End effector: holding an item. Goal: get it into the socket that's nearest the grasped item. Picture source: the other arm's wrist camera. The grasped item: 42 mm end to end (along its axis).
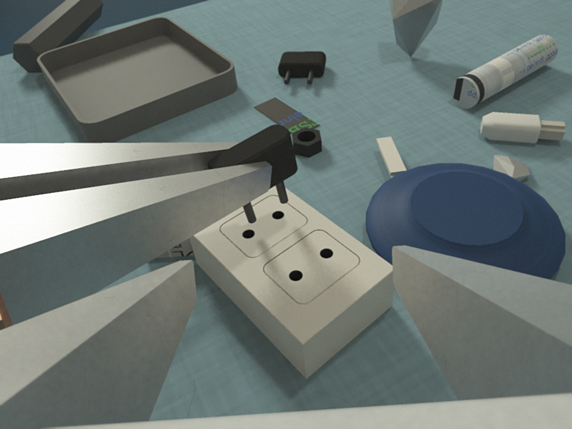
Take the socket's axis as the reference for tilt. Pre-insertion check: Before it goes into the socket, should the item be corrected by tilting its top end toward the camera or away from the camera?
Its top end should be tilted 4° away from the camera.
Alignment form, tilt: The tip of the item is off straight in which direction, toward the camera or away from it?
The tip is off straight by 4° away from the camera.
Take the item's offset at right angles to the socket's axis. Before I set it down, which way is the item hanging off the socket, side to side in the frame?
Right
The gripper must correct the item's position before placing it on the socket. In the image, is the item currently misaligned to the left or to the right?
To the right
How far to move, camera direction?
2 mm toward the camera.
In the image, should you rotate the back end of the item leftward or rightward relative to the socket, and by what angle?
Rightward, 6°
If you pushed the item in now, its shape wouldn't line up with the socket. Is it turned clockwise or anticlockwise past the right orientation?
It's turned clockwise past it.
